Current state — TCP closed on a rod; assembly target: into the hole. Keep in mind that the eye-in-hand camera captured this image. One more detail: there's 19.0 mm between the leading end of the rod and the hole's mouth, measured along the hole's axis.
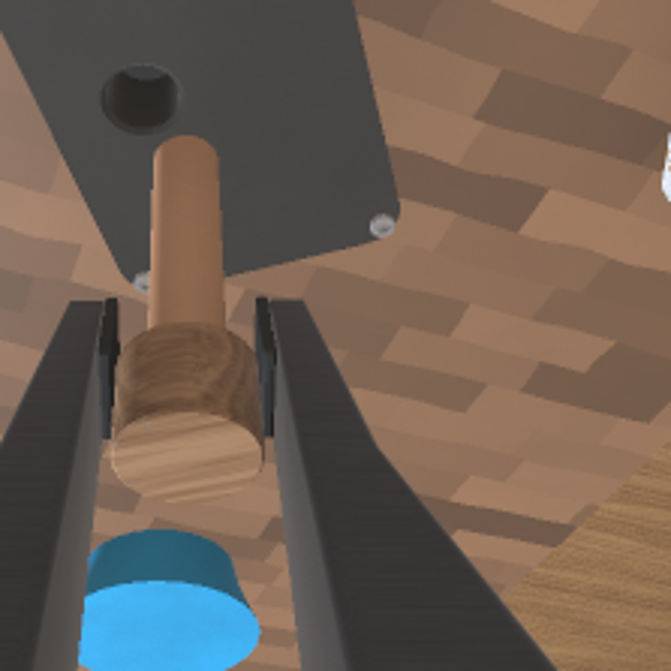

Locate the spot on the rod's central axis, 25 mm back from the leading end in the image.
(186, 236)
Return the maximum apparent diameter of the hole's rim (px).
74
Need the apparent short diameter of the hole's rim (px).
62
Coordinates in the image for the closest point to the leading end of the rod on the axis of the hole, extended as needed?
(140, 148)
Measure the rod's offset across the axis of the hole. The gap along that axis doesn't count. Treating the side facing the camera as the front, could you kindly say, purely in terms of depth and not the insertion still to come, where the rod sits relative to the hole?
Behind it
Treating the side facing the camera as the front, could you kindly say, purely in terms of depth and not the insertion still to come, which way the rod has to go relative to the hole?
Toward the front
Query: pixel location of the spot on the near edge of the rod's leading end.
(187, 135)
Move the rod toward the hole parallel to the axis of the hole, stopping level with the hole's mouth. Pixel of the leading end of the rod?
(185, 113)
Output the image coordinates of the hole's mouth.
(143, 100)
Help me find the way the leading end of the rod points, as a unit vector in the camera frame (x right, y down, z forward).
[-0.01, -0.63, 0.77]
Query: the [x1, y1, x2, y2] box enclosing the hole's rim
[106, 68, 179, 131]
